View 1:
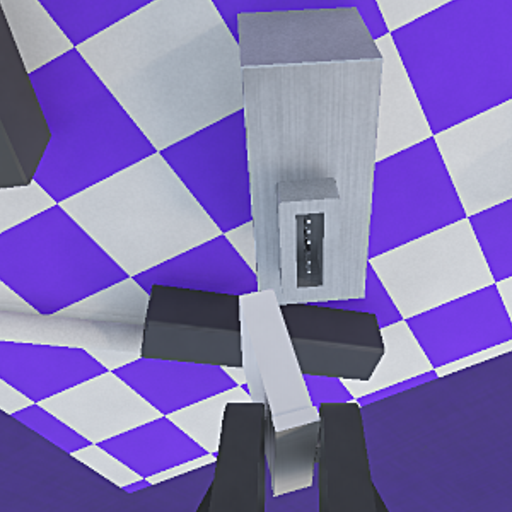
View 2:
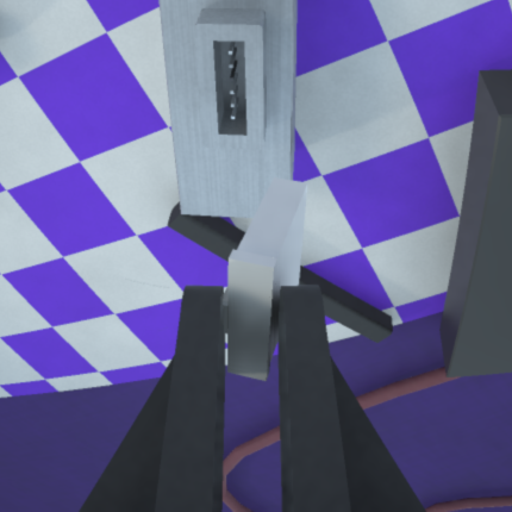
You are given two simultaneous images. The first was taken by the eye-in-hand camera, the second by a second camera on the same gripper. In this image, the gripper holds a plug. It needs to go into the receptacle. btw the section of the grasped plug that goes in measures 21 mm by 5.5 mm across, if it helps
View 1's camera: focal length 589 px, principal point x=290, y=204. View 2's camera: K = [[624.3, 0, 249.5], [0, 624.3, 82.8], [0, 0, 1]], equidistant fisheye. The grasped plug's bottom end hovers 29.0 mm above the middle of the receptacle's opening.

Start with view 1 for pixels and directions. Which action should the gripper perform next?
Tilt the plug's back end 10° left and 8° to the near side, pivoting on its leading end. Shift the plug 11.9 mm right and 10.7 mm to the far side. Then guide it straight in.
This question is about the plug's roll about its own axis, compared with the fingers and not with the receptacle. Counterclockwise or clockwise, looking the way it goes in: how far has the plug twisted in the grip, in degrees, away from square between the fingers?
clockwise, 2 degrees
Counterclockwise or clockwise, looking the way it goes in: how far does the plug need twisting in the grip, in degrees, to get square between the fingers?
counterclockwise, 2 degrees
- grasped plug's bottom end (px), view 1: x=256, y=328
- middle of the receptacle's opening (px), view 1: x=309, y=252
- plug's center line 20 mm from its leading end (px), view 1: x=289, y=442
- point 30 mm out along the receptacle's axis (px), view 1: x=330, y=364
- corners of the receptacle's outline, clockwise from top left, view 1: x=295, y=214, x=324, y=212, x=322, y=285, x=297, y=288
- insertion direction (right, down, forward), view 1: [-0.09, -0.60, 0.79]
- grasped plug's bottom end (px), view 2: x=287, y=232
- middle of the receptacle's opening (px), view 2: x=230, y=90
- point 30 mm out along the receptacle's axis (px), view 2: x=208, y=187
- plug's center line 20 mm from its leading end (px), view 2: x=254, y=311
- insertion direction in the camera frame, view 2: [0.09, -0.50, 0.86]
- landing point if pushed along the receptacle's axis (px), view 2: x=293, y=134
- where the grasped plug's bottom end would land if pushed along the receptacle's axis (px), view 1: x=249, y=220
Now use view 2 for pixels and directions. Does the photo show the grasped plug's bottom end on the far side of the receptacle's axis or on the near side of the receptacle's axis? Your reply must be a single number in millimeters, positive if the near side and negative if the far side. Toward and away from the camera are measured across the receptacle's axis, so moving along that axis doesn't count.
-8.3
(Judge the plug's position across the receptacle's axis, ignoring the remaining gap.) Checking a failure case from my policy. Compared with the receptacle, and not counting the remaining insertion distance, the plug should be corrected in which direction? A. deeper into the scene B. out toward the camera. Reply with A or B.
B
